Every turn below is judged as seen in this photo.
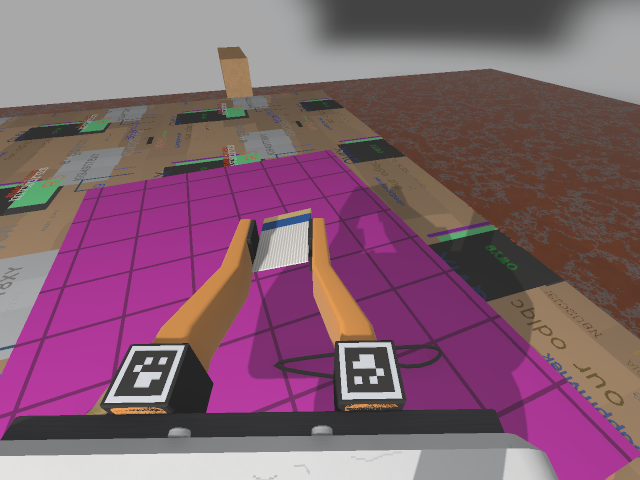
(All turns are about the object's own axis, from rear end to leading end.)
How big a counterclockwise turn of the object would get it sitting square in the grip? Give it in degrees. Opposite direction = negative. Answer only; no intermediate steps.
-15.4
